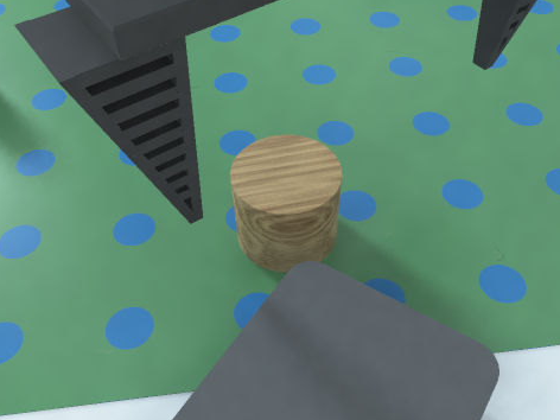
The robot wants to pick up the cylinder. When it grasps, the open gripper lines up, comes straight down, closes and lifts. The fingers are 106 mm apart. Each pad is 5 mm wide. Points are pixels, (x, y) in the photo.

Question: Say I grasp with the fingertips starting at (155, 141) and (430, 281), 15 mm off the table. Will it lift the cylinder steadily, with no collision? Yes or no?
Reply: Yes
